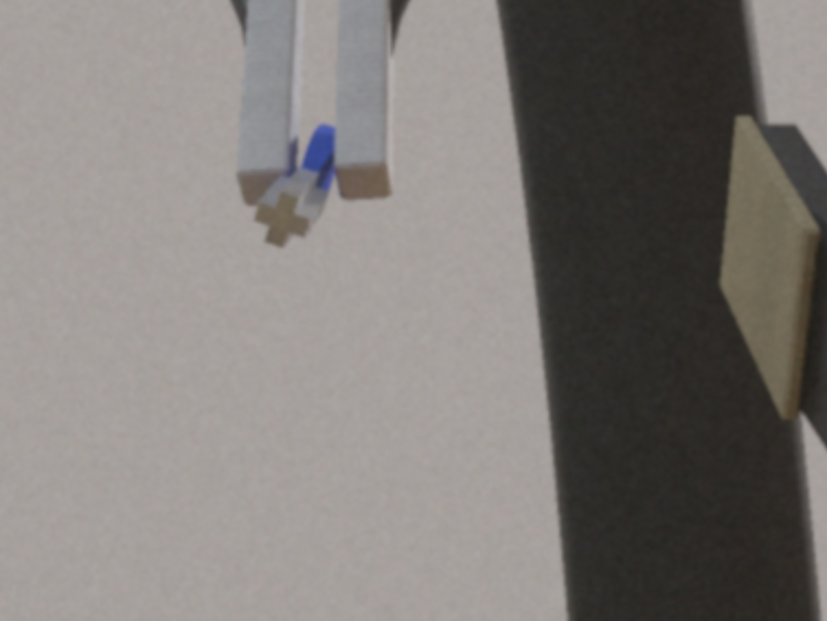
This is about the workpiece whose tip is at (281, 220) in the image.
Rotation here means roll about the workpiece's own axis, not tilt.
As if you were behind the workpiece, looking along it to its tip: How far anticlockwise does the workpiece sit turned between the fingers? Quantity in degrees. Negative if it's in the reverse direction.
22

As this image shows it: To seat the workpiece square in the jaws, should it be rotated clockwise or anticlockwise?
Anticlockwise
